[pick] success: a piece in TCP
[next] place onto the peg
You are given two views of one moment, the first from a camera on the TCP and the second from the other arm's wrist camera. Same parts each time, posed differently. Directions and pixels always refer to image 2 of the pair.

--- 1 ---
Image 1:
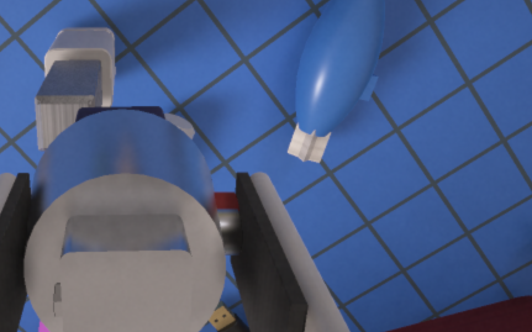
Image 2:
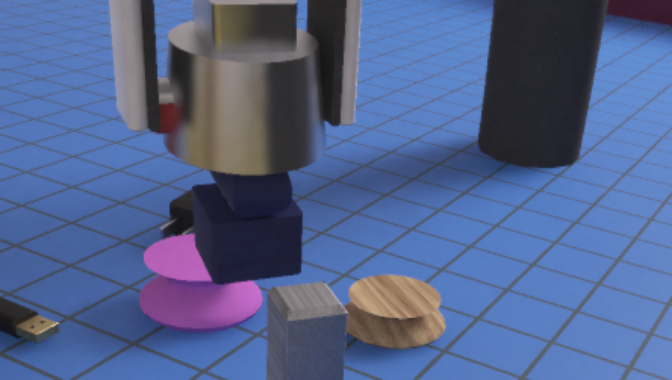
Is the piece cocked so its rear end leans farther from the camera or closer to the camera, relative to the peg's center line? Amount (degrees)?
3° closer
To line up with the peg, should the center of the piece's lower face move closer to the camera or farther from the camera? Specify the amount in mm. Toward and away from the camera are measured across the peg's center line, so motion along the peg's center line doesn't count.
3.9 mm farther
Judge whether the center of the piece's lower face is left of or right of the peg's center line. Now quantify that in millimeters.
15.9 mm left
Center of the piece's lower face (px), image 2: (247, 258)
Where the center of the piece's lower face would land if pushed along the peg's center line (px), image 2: (247, 300)

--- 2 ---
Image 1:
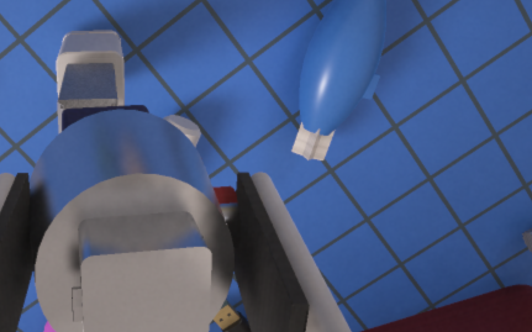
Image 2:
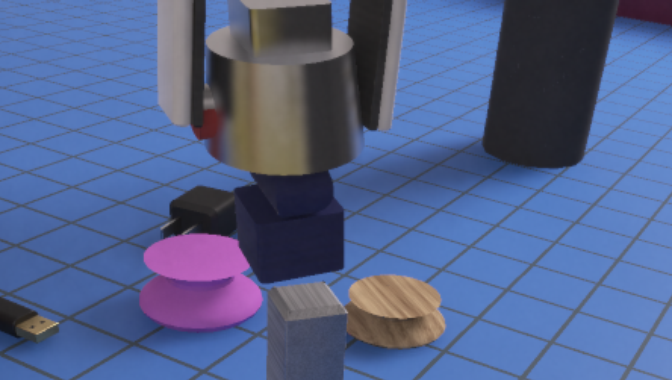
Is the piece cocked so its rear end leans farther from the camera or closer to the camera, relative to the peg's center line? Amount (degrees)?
4° closer
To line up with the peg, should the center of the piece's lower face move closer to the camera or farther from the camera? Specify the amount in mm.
1.6 mm farther
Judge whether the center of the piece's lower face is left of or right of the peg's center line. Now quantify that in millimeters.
4.7 mm left
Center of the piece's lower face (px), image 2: (290, 257)
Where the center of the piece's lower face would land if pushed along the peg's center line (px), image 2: (289, 297)

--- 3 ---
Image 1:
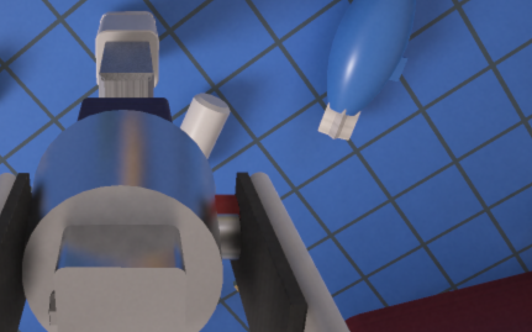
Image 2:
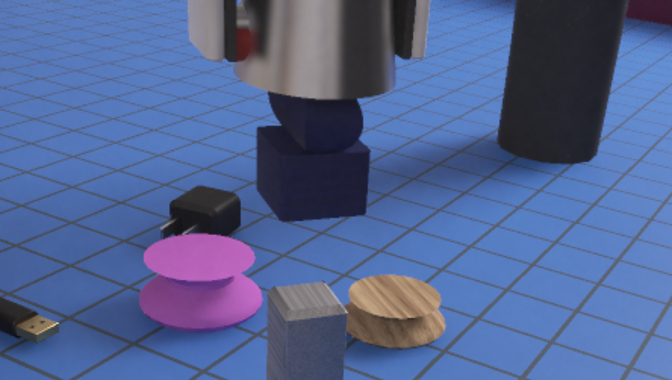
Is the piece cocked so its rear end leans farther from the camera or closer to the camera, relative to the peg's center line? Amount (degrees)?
0°
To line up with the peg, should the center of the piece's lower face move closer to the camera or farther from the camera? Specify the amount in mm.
0.0 mm
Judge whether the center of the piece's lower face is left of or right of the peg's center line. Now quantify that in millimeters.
0.0 mm
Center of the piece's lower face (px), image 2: (310, 202)
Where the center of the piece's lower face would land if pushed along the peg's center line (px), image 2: (307, 295)

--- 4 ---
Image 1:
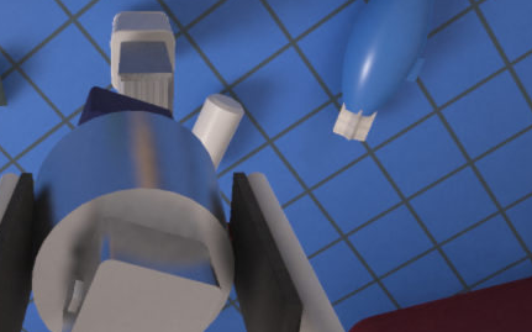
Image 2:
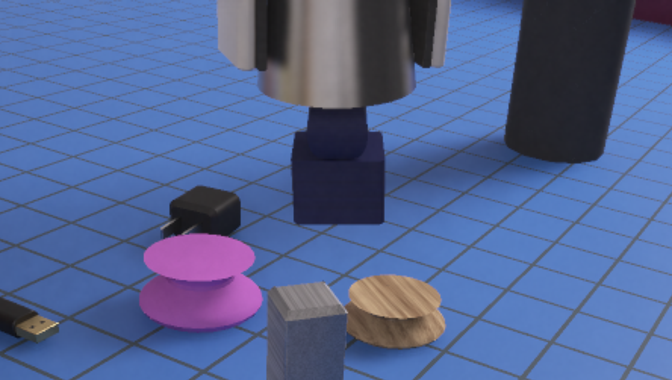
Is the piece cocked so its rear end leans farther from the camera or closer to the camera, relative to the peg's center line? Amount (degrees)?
1° closer
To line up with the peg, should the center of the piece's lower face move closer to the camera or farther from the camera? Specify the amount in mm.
2.8 mm closer
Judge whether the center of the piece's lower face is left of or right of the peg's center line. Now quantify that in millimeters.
7.6 mm right
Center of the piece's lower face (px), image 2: (339, 207)
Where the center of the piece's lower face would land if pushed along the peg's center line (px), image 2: (335, 292)

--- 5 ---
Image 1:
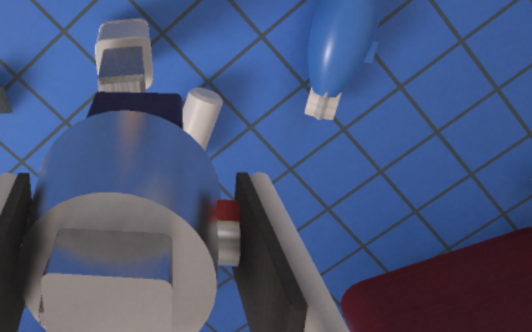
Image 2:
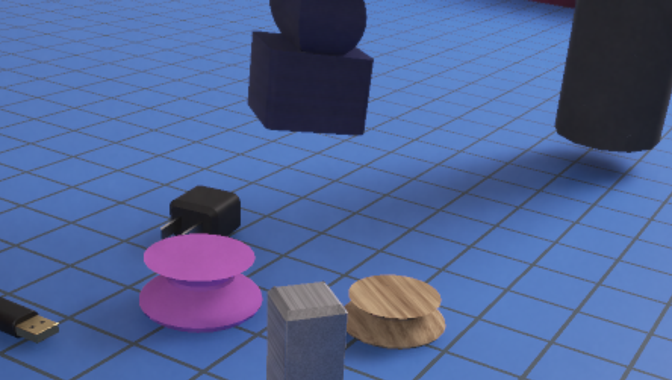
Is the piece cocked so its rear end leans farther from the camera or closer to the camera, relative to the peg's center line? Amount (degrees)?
3° farther
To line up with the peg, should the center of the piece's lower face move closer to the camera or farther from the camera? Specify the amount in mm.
11.6 mm farther
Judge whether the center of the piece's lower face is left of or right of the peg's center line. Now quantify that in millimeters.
2.1 mm left
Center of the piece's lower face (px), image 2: (304, 119)
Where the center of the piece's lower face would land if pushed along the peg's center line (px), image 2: (298, 316)

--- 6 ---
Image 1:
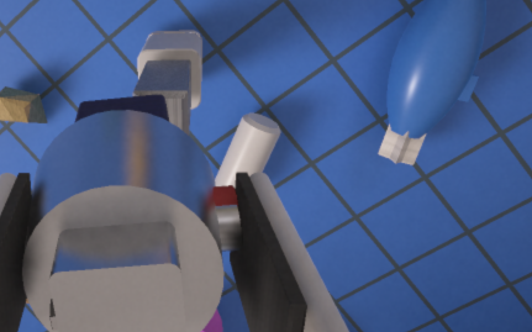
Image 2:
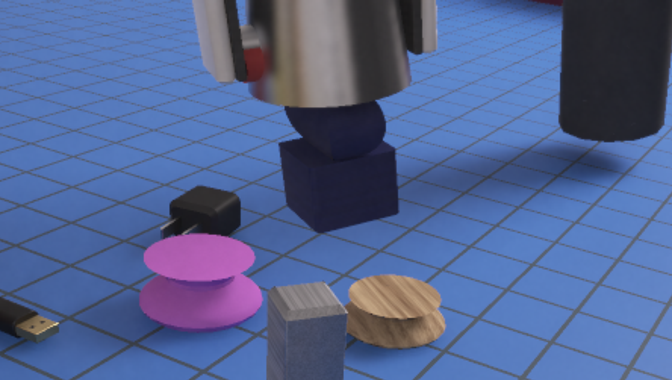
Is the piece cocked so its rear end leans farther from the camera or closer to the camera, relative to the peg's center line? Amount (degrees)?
0°
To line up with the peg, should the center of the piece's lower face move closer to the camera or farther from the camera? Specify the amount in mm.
2.0 mm farther
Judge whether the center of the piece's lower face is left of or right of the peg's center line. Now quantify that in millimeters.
8.1 mm right
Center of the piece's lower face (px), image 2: (342, 209)
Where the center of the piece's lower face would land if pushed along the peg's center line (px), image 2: (337, 300)
